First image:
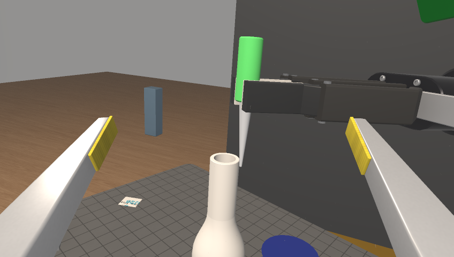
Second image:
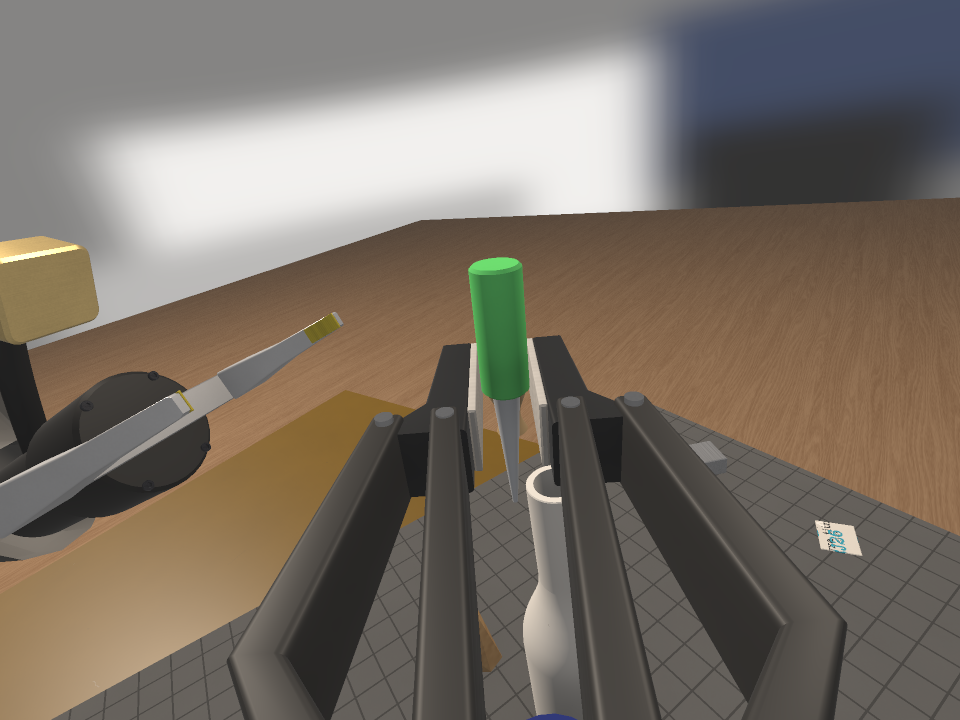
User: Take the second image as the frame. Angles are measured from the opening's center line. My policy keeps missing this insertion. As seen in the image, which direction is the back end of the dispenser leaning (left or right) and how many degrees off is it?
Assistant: Right, 3 degrees
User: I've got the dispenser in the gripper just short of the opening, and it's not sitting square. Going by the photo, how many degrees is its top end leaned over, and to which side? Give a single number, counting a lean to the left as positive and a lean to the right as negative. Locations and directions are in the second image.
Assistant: -3°
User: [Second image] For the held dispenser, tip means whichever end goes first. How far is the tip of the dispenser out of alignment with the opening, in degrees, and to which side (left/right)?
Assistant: 3 degrees, left
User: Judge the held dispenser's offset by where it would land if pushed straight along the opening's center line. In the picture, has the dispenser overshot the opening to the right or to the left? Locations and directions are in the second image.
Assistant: It has overshot to the left.
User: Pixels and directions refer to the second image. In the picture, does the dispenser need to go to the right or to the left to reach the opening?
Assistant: It needs to go to the right.
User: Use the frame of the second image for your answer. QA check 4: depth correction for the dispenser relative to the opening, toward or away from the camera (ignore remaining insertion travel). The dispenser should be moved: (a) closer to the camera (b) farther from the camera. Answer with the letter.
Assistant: b
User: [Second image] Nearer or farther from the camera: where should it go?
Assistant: farther
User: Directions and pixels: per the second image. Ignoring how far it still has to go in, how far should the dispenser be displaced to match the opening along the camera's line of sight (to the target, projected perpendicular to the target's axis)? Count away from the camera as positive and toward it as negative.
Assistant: +8.2 mm
